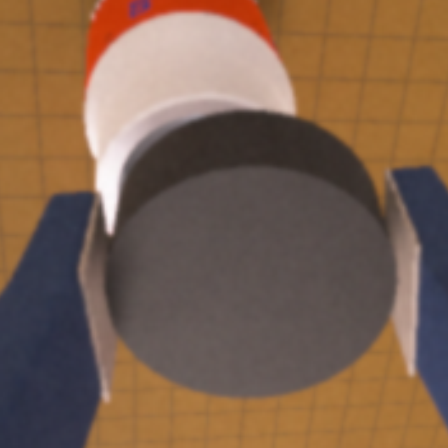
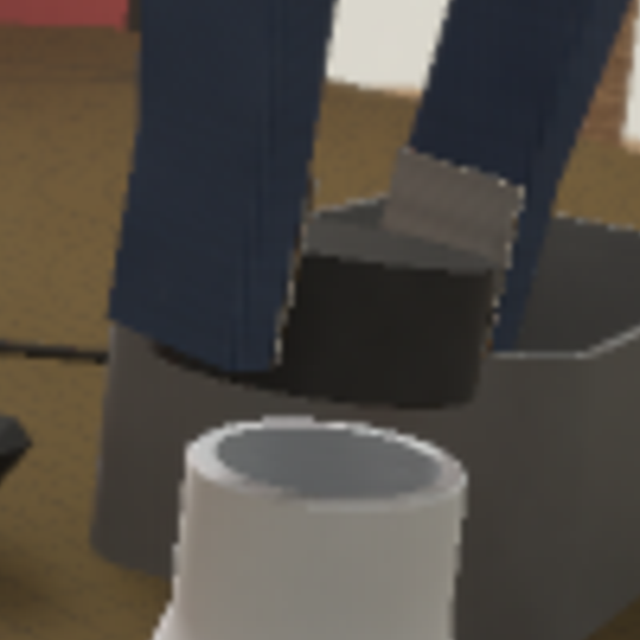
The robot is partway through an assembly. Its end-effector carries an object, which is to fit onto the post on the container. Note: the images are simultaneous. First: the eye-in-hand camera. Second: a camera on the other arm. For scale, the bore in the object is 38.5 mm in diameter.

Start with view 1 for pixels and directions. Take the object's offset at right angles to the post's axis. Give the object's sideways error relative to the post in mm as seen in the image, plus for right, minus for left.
+6 mm
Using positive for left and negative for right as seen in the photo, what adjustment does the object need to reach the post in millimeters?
+6 mm
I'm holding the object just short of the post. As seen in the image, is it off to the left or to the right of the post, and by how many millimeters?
To the right, 6 mm
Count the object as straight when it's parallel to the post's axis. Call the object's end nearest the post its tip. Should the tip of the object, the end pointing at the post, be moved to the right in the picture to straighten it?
No
